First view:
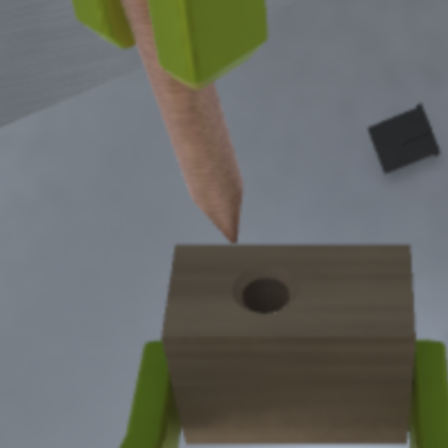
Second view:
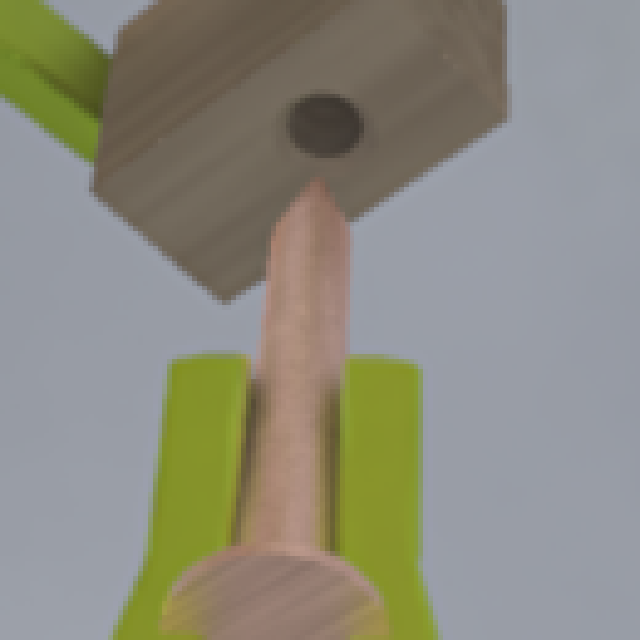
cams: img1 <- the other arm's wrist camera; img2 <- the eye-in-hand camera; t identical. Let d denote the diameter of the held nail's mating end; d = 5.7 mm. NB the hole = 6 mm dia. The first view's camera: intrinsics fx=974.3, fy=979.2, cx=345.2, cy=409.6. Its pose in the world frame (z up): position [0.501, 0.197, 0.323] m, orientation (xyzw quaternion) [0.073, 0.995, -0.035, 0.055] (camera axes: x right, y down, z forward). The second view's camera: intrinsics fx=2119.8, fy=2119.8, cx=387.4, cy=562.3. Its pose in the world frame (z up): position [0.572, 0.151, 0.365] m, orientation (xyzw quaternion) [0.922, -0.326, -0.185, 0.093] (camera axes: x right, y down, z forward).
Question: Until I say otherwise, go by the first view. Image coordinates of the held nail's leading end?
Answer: (233, 240)
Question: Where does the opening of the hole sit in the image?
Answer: (265, 289)
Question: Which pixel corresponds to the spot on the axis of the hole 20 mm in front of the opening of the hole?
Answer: (252, 158)
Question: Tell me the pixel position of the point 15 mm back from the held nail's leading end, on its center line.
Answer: (202, 143)
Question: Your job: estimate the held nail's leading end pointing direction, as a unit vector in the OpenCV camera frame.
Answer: [0.11, 0.49, 0.87]
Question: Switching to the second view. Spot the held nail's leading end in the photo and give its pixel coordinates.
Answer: (318, 182)
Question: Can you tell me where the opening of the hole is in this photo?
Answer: (324, 135)
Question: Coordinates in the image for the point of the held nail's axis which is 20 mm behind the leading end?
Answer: (304, 331)
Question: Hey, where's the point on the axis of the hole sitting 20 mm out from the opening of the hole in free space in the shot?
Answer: (313, 307)
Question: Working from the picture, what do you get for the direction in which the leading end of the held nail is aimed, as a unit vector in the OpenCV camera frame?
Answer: [0.02, -0.63, 0.78]
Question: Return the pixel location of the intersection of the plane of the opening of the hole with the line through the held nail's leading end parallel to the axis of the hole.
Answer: (323, 91)
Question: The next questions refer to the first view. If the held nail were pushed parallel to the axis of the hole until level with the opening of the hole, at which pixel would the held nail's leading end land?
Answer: (242, 308)
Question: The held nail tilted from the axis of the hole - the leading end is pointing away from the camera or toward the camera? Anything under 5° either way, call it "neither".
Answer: away
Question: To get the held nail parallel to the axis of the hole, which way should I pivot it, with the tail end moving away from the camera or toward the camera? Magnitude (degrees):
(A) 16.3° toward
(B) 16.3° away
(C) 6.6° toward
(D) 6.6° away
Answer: D
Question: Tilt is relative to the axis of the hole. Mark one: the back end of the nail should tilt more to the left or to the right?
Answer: right
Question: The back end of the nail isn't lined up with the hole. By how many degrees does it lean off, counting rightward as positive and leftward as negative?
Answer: -7.1°
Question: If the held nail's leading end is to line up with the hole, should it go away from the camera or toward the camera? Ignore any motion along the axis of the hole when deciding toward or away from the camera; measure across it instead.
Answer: away
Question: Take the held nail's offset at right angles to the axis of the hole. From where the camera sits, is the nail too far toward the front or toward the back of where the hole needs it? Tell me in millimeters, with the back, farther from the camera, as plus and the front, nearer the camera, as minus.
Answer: -3 mm
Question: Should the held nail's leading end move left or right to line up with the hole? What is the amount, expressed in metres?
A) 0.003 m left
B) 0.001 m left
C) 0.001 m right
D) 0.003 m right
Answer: D
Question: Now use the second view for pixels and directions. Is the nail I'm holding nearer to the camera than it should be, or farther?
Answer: It's nearer than it should be.
